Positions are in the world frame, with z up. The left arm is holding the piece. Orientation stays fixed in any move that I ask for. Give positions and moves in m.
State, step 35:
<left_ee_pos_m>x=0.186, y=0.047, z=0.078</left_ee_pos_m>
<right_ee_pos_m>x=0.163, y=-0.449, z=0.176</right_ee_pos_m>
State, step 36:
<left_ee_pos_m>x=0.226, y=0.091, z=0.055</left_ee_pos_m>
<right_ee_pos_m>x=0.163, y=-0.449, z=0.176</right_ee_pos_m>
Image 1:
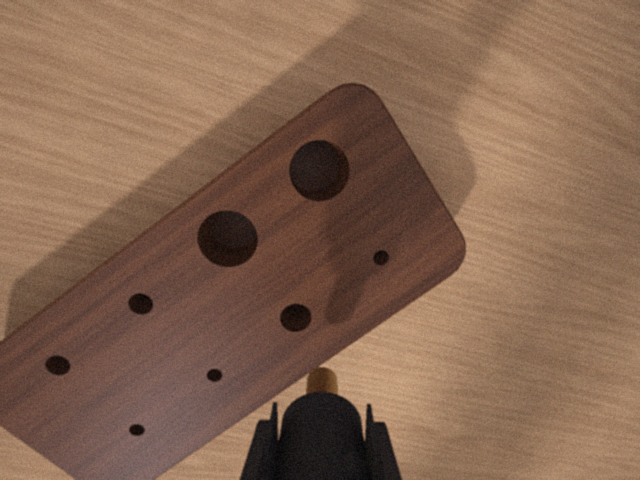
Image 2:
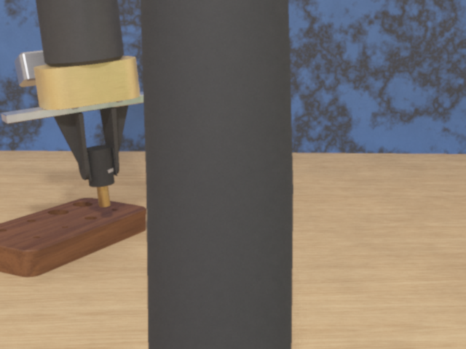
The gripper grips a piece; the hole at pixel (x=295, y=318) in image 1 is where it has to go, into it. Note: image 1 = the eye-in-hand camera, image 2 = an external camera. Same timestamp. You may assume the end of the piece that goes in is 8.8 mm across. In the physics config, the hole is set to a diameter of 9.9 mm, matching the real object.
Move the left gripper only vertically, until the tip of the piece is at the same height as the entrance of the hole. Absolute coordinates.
x=0.226, y=0.091, z=0.042
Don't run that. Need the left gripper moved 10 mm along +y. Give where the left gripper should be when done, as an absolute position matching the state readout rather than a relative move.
x=0.226, y=0.101, z=0.055
